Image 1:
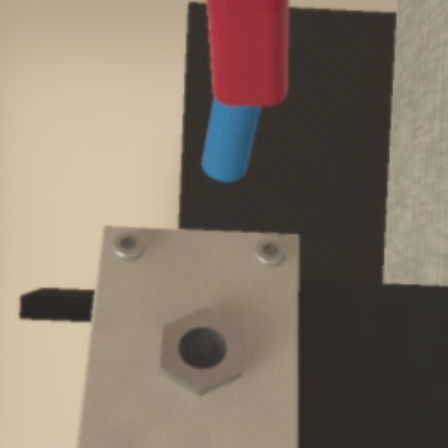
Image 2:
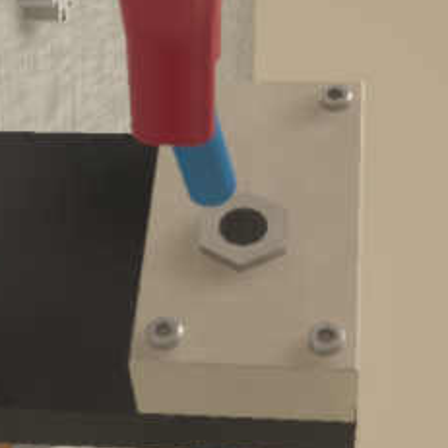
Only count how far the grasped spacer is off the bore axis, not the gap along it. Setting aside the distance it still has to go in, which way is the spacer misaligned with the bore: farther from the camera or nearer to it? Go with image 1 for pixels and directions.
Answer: Farther

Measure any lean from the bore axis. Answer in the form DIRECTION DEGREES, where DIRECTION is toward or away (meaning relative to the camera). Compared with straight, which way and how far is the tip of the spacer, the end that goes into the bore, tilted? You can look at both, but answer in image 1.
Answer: toward 7

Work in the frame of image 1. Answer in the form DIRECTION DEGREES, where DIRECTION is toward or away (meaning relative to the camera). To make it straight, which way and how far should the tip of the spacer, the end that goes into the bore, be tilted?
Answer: away 7

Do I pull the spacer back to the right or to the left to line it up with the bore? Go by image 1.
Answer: left

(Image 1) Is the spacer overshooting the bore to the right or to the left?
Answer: right

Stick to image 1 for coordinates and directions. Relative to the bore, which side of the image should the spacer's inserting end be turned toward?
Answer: Right

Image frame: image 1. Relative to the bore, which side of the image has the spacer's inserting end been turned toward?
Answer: Left
